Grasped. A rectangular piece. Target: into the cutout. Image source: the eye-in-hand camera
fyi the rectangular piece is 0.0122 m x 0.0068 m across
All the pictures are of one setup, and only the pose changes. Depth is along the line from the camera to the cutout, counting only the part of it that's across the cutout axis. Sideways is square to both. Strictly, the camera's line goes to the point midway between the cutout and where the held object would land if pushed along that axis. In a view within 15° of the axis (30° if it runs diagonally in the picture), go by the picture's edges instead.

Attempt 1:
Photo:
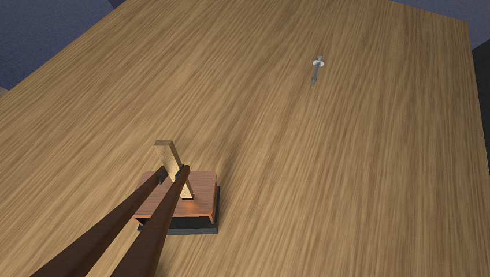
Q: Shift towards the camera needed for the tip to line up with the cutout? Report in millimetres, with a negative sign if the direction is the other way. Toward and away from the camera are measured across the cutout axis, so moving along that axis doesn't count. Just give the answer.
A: 0.0
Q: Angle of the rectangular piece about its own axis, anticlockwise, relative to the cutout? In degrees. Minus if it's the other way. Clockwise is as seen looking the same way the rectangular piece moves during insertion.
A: 0
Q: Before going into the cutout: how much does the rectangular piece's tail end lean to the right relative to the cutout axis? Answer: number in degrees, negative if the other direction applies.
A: 0
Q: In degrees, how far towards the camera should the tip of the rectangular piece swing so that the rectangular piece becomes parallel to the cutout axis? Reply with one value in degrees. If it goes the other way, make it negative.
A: 0
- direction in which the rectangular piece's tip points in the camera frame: [-0.02, 0.74, 0.68]

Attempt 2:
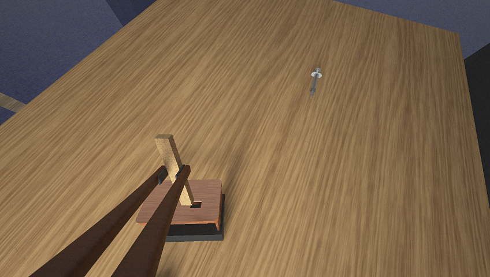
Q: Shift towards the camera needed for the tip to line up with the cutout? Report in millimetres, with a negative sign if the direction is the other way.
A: -6.5
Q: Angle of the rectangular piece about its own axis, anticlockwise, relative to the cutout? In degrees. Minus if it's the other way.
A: -6
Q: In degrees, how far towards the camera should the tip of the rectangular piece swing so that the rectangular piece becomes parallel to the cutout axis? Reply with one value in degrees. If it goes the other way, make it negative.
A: -9
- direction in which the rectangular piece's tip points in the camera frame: [0.04, 0.85, 0.52]

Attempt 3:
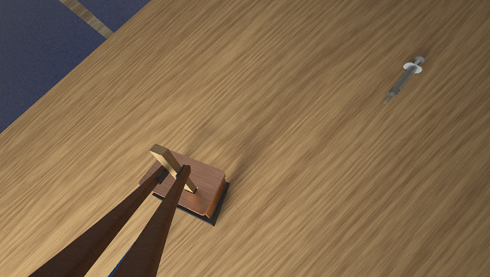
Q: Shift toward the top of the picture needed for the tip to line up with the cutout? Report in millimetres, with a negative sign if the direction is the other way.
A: 0.0
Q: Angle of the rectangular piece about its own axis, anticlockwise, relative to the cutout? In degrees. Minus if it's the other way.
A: 0
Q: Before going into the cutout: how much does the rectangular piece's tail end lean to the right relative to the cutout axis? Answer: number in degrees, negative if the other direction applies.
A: 0
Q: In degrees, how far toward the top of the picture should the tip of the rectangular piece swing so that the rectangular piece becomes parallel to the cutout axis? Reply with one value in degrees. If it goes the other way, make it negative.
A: 0
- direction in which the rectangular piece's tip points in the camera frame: [0.00, 0.61, 0.79]

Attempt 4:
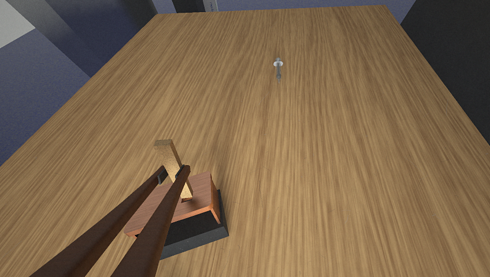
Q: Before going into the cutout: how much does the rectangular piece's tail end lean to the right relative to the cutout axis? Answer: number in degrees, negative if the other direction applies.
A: 3
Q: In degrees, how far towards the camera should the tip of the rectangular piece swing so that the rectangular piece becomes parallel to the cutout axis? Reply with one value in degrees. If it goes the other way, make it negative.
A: 16
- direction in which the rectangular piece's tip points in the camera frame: [-0.02, 0.74, 0.68]

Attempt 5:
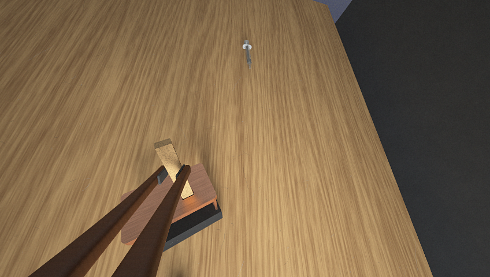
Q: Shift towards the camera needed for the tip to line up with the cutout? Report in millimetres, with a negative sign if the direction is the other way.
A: 0.2
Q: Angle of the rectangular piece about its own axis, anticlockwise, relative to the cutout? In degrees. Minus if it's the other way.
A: 0
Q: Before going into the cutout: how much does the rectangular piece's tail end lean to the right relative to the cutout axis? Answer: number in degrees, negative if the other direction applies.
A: 0
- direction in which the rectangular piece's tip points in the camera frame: [-0.03, 0.72, 0.69]

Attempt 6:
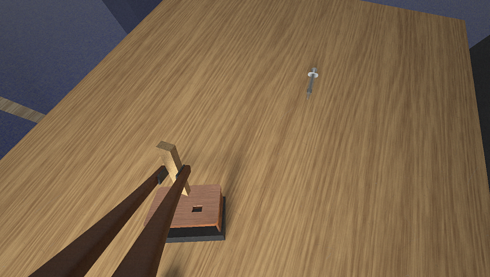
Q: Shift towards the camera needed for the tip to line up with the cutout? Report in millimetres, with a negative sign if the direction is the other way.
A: 3.9
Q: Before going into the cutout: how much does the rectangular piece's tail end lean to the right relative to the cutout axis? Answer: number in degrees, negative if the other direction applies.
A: 4
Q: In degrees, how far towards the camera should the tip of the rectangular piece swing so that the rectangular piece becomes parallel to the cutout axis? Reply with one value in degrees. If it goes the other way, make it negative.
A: 10
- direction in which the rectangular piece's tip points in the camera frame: [-0.11, 0.67, 0.73]

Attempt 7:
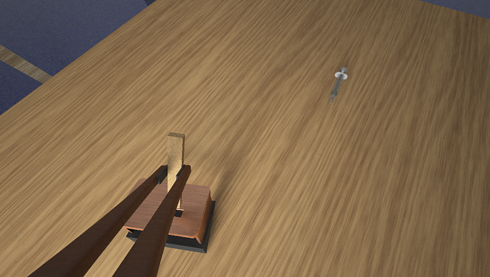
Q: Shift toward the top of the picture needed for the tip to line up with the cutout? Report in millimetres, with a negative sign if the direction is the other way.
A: -3.4
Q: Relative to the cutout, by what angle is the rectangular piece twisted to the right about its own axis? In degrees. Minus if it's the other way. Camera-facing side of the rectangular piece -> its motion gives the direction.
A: 9
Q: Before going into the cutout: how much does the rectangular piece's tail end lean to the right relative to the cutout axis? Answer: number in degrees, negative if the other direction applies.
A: 11
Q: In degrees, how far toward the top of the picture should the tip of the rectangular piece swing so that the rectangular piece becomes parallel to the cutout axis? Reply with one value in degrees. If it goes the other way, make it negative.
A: 16
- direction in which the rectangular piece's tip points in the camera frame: [-0.21, 0.87, 0.44]

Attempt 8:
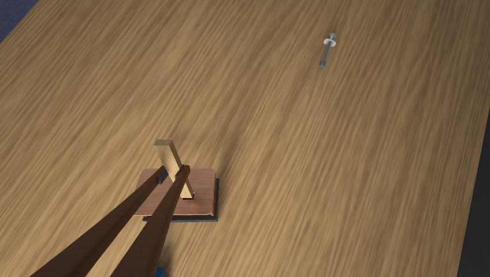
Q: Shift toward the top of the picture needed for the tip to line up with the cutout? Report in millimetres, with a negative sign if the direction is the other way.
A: 1.1
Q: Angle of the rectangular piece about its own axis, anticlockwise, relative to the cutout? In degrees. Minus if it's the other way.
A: -1
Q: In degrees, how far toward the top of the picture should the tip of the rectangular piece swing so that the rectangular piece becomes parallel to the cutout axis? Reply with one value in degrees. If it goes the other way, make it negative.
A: 13
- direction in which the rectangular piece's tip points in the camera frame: [-0.02, 0.74, 0.68]
